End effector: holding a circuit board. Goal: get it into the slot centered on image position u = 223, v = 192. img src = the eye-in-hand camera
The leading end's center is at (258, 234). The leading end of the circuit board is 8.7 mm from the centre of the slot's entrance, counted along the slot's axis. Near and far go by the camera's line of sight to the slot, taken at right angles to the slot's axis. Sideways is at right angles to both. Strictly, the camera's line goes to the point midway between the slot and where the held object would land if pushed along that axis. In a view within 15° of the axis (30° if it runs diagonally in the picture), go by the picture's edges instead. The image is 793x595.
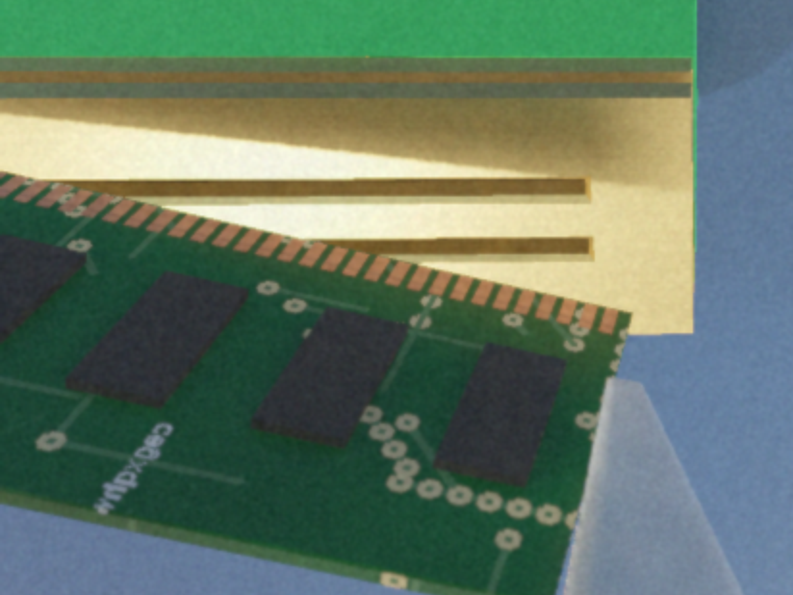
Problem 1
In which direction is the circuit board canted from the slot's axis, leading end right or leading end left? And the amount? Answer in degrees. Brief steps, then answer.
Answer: Leading end at (258, 234)
30 mm back along its center line: (65, 461)
If it were straight, that would be at (112, 468)
The difference has a component of 43.5 px left
At about 14.87 px/mm, that's 43.5 / 14.87 = 2.9 mm
Its tail end leans asin(2.9 / 30) = 6° that way, so its leading end points right
So: 6° right

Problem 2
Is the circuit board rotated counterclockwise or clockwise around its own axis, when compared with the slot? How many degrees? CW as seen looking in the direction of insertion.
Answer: 12° clockwise

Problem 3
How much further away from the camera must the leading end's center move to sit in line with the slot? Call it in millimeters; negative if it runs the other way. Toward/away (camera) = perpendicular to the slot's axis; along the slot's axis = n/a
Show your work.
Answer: Leading end at (258, 234), slot at (223, 192)
Gap along the axis ≈ 8.7 mm
Pushed straight in, it lands at (288, 186)
Its miss has a component of 36.0 px toward the camera
Scale that way ≈ 8.31 px/mm
Offset = 36.0 / 8.31 = 4.3 mm
So: 4.3
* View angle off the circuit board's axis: 41°
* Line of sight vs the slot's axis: 38°
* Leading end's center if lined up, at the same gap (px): (188, 240)
